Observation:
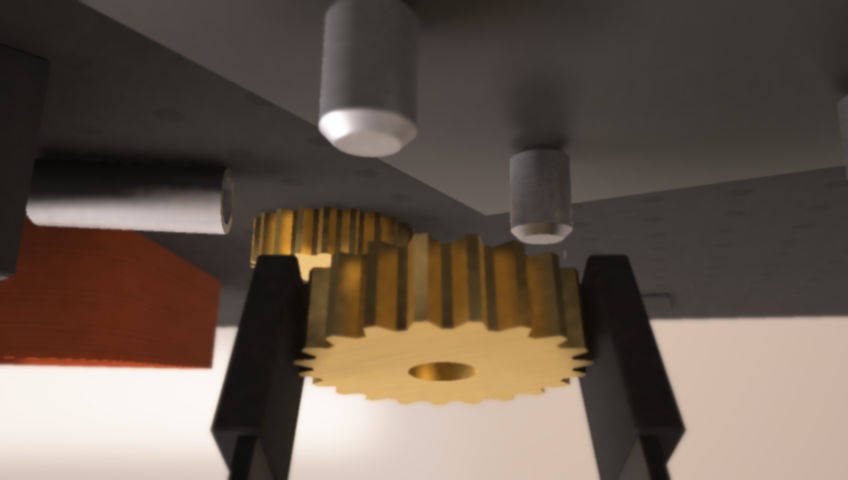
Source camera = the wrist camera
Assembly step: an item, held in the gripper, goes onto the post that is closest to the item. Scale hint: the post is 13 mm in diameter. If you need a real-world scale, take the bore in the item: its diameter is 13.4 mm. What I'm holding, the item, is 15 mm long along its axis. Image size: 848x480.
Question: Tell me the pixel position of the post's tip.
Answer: (541, 239)
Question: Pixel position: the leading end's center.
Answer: (441, 298)
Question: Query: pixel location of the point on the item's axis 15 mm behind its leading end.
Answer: (442, 370)
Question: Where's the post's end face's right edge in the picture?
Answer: (562, 239)
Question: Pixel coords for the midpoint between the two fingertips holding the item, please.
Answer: (441, 295)
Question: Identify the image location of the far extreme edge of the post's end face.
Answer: (540, 244)
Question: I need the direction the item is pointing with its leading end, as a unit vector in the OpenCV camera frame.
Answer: [0.00, -0.89, 0.46]
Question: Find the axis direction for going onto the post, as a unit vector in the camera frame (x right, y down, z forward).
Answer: [0.02, -0.97, 0.23]
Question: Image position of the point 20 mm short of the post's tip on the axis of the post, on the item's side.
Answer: (543, 334)
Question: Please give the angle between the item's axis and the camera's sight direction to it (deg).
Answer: 68 degrees
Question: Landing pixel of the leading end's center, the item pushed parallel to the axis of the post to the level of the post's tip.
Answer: (442, 234)
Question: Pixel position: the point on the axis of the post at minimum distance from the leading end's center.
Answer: (543, 302)
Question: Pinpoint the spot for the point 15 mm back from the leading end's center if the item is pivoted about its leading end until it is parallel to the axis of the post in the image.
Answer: (440, 373)
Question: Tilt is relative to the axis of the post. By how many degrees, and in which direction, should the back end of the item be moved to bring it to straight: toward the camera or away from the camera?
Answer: 14°, away from the camera
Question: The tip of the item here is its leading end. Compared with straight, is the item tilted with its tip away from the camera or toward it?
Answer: It's tilted with its tip away from the camera.
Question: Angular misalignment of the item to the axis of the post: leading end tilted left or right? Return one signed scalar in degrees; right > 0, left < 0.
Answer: -3
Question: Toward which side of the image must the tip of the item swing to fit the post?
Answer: Right
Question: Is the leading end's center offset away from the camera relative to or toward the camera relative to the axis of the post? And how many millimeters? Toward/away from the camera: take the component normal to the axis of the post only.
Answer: Toward, 5.0 mm
